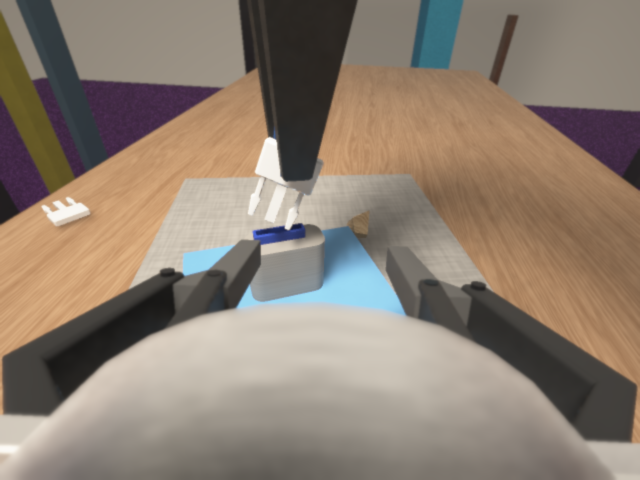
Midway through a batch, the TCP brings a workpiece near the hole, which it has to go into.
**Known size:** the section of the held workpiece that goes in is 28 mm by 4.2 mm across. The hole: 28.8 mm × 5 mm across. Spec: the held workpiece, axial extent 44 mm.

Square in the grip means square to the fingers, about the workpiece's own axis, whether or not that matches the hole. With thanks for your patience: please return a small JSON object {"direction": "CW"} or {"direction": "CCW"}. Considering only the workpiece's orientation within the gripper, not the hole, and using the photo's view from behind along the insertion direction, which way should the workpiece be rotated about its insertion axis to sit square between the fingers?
{"direction": "CCW"}

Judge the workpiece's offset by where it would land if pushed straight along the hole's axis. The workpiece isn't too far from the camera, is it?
No, it isn't.

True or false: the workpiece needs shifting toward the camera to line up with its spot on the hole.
False

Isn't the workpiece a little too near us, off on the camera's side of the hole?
Yes

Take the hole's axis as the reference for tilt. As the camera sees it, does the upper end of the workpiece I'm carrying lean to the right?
Yes

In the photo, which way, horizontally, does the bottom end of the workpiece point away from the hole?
Left

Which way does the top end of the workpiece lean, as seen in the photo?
Right

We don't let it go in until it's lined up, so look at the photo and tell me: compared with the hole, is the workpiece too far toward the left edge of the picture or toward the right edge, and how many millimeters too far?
Toward the left edge, 5 mm

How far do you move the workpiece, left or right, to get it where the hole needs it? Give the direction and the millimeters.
5 mm right

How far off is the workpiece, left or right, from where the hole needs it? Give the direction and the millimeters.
5 mm left

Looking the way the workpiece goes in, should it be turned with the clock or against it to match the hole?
Against it

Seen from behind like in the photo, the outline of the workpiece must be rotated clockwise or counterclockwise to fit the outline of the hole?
counterclockwise

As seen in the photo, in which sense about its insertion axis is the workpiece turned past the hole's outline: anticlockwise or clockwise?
clockwise

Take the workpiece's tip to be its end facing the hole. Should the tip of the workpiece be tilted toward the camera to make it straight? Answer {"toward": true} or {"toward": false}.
{"toward": false}

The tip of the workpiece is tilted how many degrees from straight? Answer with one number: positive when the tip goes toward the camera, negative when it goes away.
+3.2°

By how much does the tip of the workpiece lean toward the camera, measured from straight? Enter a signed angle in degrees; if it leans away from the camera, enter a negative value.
3.2°
